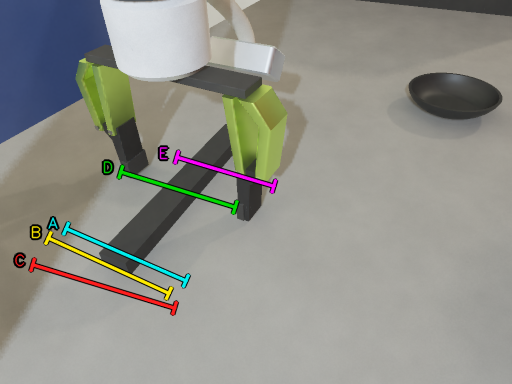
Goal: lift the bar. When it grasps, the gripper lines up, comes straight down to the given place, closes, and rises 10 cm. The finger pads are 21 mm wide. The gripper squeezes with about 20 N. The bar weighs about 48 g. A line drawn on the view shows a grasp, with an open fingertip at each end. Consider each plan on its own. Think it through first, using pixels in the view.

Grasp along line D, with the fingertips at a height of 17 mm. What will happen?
Open fingertips: [120, 171] and [235, 207]
Way in: clear.
Between the pads: nothing. They close 4 mm short of it.
Answer: The fingers miss it, and close on air.

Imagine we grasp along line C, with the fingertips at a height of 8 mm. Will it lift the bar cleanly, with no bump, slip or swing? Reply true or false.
Open fingertips: [32, 264] and [174, 308]
Way in: clear.
Between the pads: nothing. They close 7 mm to the side of it.
Answer: false
